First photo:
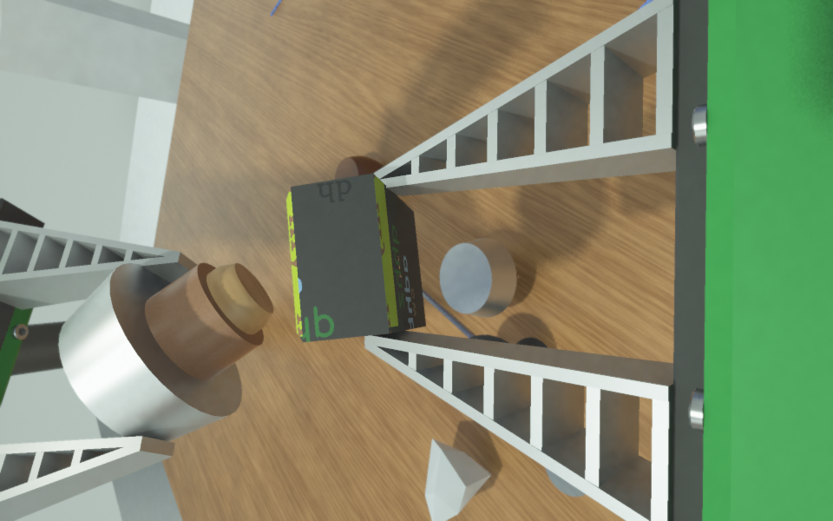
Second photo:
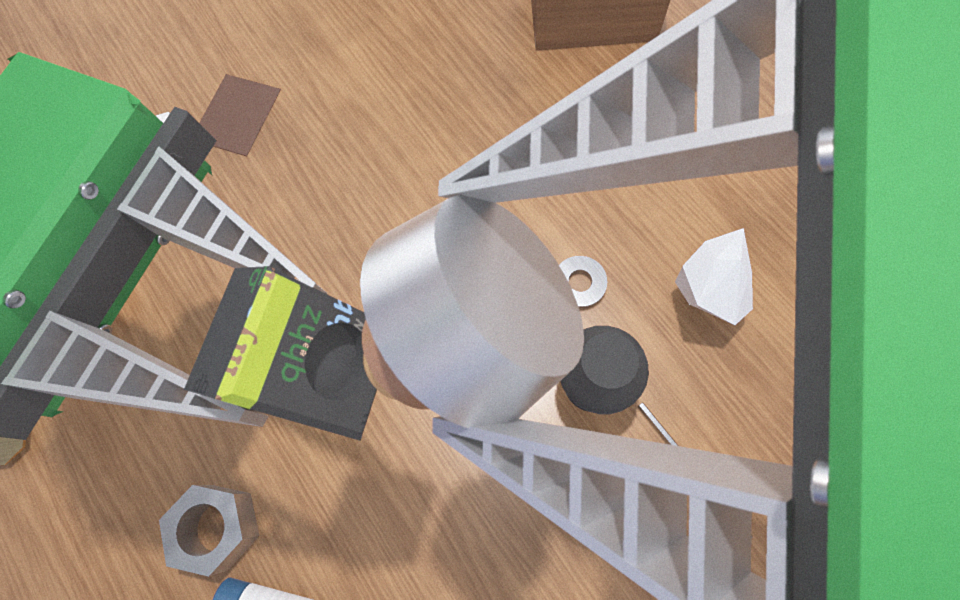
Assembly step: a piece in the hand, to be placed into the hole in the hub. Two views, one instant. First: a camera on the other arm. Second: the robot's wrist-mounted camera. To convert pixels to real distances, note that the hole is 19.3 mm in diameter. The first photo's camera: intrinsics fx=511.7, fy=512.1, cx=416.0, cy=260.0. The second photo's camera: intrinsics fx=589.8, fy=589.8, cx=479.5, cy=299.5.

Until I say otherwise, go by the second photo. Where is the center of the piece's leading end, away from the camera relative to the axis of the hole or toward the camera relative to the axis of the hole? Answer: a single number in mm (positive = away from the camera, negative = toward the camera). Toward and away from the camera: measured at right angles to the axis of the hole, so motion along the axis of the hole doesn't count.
0.0

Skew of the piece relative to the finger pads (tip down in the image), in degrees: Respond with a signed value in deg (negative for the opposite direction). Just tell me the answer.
30

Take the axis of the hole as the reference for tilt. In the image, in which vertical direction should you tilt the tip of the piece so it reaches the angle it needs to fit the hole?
Up

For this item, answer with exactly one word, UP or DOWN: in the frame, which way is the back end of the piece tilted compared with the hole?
UP
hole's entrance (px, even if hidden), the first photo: [332, 278]
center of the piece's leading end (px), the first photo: [254, 288]
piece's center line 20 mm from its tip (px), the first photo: [189, 333]
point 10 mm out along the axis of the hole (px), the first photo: [294, 282]
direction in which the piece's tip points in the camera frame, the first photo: [0.82, -0.57, 0.03]
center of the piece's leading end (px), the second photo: [392, 368]
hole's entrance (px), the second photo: [339, 361]
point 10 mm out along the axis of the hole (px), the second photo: [363, 364]
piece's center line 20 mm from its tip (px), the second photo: [450, 327]
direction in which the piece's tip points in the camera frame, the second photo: [-0.68, 0.49, 0.55]
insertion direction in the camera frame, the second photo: [-0.73, -0.01, 0.68]
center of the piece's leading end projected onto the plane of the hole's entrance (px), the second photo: [339, 360]
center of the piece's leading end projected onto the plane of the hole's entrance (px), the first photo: [332, 278]

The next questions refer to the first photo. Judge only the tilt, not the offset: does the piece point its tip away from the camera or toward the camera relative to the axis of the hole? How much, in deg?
12° away

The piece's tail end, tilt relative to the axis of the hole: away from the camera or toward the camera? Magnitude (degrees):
12° toward
